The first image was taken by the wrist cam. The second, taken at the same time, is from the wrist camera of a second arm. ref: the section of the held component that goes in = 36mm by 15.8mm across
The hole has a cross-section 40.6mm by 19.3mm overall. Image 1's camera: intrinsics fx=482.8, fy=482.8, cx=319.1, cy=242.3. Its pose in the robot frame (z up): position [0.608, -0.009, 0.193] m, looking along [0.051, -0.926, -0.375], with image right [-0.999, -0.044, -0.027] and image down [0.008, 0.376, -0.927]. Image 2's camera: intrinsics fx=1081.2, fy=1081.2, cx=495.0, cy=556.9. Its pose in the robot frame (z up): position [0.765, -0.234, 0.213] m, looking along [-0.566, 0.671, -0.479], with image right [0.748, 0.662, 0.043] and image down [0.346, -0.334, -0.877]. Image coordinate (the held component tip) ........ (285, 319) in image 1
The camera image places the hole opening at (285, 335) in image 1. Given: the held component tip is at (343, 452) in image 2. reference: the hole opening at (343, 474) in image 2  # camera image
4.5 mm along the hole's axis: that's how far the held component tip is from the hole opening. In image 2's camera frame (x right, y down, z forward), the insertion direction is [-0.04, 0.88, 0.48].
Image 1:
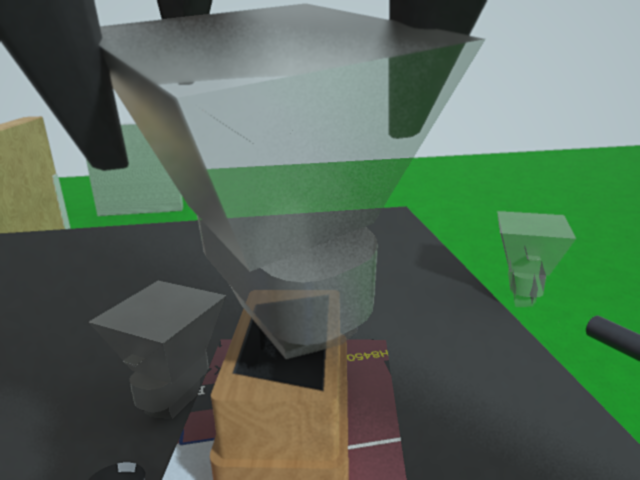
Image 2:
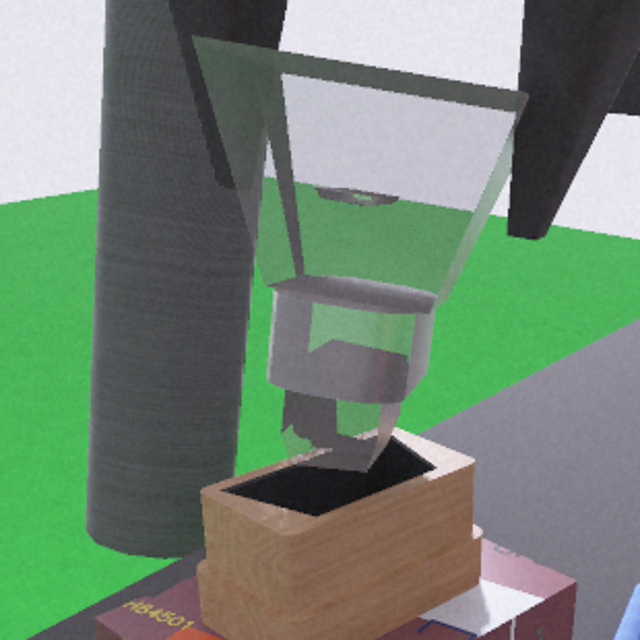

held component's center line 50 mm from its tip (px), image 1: (270, 118)
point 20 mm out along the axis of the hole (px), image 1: (281, 260)
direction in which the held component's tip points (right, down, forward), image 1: [0.02, 0.83, 0.55]
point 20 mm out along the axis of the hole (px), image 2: (341, 373)
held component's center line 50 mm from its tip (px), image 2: (376, 172)
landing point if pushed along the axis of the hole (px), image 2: (344, 474)
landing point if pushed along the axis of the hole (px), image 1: (286, 335)
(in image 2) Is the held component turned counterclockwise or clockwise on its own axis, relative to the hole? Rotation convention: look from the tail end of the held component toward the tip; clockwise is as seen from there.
counterclockwise
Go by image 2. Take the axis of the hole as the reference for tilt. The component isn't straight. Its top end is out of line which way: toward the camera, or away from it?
away
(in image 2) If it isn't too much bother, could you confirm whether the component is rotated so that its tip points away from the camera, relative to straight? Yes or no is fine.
No
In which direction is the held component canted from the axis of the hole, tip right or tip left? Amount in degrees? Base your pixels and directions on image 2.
left, 8°
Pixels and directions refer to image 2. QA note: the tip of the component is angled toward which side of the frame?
Left
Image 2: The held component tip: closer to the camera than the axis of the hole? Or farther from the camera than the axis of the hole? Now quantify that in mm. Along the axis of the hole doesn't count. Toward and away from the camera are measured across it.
0 mm
